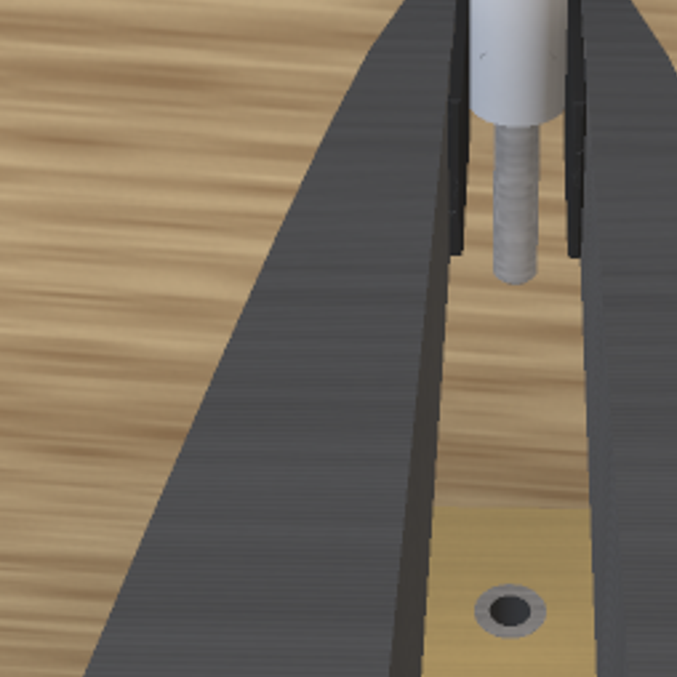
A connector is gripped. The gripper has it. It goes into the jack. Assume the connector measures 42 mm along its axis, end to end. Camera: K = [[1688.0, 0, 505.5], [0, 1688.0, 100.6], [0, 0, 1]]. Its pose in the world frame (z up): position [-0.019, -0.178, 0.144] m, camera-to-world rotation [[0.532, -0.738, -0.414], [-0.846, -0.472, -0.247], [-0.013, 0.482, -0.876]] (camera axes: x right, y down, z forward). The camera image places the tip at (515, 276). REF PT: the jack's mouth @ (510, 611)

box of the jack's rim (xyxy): [489, 595, 530, 626]
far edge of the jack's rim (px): (510, 595)
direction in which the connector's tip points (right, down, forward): [-0.01, 0.88, 0.48]
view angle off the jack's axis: 44°
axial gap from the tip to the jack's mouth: 42 mm
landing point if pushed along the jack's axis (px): (510, 611)
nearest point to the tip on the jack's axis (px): (515, 275)
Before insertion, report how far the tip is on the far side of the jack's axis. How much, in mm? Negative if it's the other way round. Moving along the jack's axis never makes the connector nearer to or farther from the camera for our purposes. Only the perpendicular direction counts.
0
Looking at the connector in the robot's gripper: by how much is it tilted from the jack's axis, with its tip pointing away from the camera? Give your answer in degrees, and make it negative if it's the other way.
0
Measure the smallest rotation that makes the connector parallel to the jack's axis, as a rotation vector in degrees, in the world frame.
[0, 0, 0]
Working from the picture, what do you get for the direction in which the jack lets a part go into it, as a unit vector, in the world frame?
[-0.85, -0.52, 0.00]
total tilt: 0°
